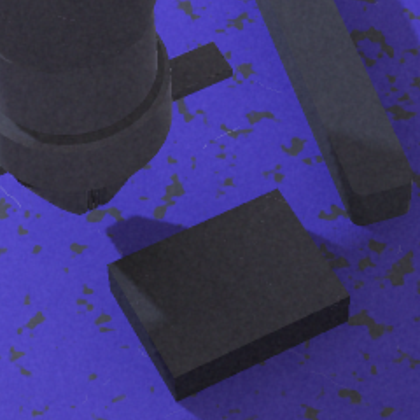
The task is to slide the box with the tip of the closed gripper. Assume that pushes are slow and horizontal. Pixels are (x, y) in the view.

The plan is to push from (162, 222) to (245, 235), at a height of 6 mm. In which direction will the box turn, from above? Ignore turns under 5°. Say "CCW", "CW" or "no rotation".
CW
